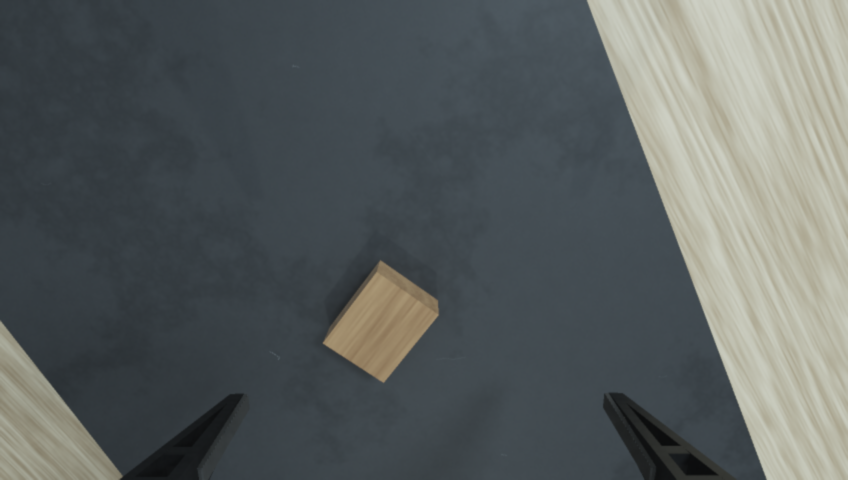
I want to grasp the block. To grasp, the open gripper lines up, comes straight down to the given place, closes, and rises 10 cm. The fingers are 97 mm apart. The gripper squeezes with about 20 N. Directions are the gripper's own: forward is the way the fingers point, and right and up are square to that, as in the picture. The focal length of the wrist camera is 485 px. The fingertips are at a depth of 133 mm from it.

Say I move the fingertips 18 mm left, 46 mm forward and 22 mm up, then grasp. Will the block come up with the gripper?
No.

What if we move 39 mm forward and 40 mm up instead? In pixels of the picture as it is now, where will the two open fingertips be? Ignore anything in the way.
(278, 226) and (572, 225)

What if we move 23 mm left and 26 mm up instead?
(152, 314) and (524, 313)
